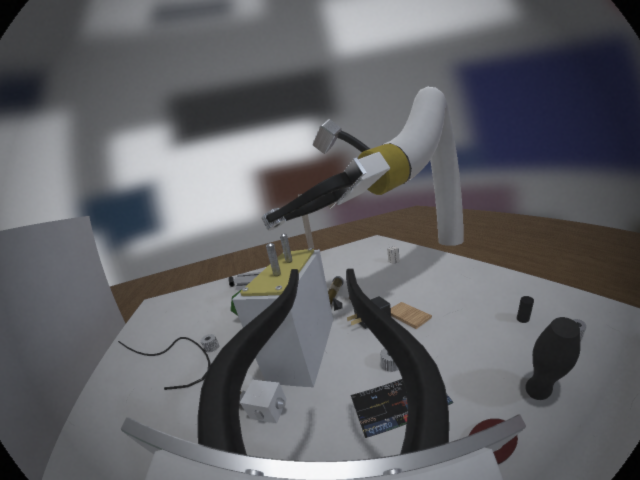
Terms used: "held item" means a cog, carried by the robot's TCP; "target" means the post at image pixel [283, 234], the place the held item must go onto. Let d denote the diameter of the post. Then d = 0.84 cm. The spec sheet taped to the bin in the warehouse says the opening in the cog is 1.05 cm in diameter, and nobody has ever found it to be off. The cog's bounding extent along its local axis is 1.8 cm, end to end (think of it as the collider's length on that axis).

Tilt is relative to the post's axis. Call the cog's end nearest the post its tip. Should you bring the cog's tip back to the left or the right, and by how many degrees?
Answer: The left, 17°
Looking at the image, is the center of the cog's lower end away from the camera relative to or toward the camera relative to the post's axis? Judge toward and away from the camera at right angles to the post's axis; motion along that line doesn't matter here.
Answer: Away
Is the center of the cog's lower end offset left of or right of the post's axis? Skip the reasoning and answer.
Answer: Left
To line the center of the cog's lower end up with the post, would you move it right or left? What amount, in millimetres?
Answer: Right, 4.9 mm
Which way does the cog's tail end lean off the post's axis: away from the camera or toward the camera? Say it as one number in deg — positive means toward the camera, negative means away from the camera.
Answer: -19
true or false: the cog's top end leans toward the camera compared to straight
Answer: false
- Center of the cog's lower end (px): (277, 225)
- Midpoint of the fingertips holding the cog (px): (266, 223)
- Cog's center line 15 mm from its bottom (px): (271, 215)
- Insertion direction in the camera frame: [0.18, 0.96, 0.23]
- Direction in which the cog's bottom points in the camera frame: [0.50, 0.86, -0.05]
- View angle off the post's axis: 80 deg
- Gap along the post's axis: 8.0 mm
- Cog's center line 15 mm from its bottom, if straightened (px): (274, 213)
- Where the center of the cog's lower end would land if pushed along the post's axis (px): (278, 231)
